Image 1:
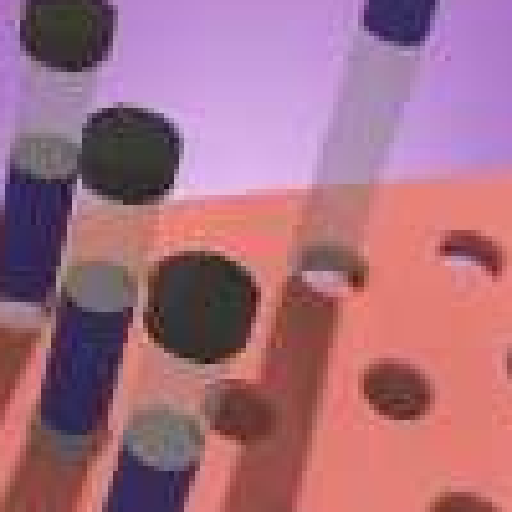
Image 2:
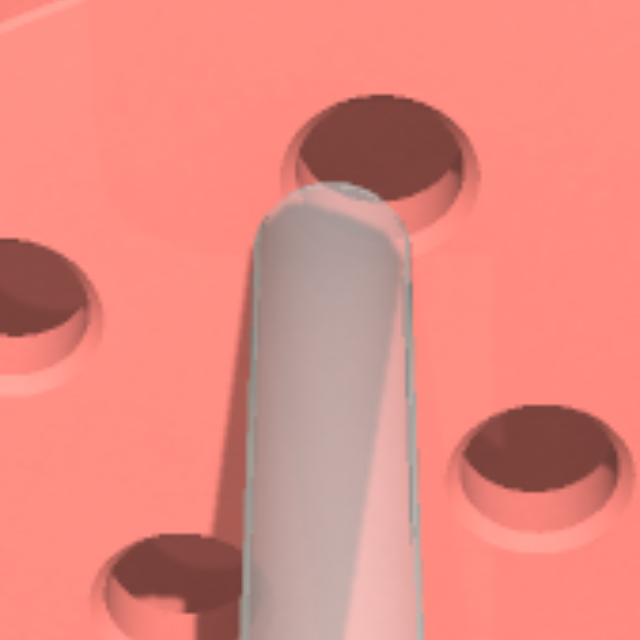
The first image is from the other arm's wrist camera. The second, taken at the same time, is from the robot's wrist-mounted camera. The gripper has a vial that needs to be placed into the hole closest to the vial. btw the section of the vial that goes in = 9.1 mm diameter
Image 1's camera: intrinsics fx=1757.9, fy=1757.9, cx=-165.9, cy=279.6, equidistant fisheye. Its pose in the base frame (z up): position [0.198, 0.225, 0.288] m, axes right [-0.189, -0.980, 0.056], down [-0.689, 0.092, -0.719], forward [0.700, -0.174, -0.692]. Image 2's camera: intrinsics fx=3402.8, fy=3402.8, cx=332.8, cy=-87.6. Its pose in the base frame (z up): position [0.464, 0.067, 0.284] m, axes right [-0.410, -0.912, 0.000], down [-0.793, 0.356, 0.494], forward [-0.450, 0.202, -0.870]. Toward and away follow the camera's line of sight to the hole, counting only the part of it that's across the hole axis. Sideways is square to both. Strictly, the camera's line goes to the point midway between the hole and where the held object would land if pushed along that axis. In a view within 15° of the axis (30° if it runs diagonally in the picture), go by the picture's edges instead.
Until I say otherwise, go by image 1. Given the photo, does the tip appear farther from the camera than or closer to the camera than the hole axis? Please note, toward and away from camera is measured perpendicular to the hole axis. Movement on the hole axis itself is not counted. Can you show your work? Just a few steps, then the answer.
Image 1: tip at (317, 269), hole at (333, 269)
Image 2: tip at (332, 241), hole at (380, 179)
Let g be the gap along the axis, d the offset away from image 1's camera, and s the offset to the right in image 1
s ≈ -2.2 mm
In image 1 it looks -0.8 mm out along the axis: 0.76 g + 0.64 d = -0.8
In image 2 it looks 3.5 mm out along the axis: 0.56 g - 0.81 d + 0.18 s = 3.5
Solving: g = 1.9 mm, d = -3.5 mm
So: closer

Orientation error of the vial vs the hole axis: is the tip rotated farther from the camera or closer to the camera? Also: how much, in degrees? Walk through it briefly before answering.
If it were straight, the vial would be seen about 50° from end-on
It's seen about 50° from end-on
Its tail end leans 50 - 50 = 0°
So: 0°
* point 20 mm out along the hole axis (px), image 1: (367, 165)
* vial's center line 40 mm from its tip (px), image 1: (387, 48)
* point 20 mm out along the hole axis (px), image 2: (384, 392)
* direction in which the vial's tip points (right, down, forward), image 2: [0.00, -0.49, 0.87]
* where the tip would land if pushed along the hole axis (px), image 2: (332, 222)
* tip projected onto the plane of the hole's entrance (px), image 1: (314, 279)

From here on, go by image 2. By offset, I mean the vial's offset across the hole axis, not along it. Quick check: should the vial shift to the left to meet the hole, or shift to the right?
It should shift to the right.

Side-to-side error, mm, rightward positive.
-2.8 mm
